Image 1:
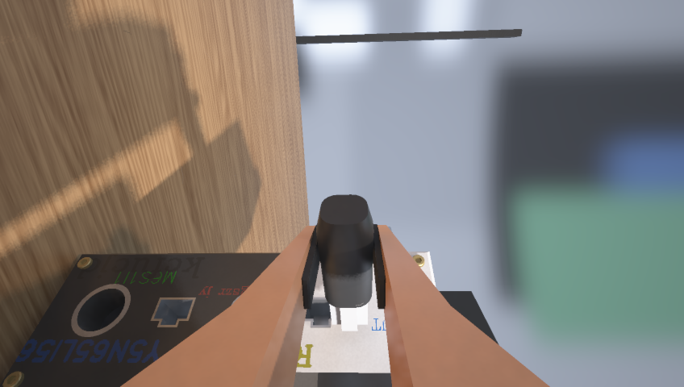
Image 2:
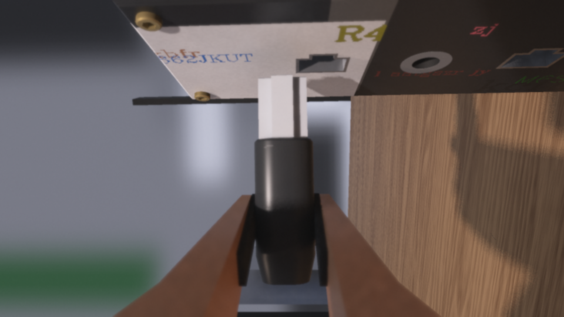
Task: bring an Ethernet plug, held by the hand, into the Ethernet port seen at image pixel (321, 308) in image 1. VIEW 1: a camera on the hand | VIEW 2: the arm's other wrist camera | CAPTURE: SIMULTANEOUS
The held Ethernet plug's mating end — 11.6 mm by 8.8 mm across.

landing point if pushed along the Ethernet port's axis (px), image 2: x=282, y=58
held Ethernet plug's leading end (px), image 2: x=282, y=80
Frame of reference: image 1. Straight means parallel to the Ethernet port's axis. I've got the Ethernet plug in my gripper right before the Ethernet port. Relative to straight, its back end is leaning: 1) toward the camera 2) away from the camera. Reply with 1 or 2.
2
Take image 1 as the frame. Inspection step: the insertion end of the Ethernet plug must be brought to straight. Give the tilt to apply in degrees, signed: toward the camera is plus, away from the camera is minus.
-8°
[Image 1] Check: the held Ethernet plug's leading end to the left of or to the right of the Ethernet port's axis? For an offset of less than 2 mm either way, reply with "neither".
right
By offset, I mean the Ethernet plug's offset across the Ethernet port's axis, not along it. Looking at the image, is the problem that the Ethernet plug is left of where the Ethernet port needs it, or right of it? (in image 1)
It's right of it.
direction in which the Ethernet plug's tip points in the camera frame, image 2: [-0.02, -1.00, 0.06]
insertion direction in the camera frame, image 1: [0.04, 0.67, 0.74]
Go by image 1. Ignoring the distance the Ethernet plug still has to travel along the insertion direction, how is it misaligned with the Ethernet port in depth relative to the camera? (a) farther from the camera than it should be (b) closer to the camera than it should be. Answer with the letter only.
b
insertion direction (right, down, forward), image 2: [-0.01, -0.98, 0.19]
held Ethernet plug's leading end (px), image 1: x=349, y=315
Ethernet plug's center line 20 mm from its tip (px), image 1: x=347, y=279
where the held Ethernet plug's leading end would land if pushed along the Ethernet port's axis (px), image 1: x=350, y=322
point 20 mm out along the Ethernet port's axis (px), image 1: x=316, y=282
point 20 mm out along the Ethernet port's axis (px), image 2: x=323, y=139
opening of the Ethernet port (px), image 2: x=321, y=65
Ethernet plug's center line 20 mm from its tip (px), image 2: x=284, y=160
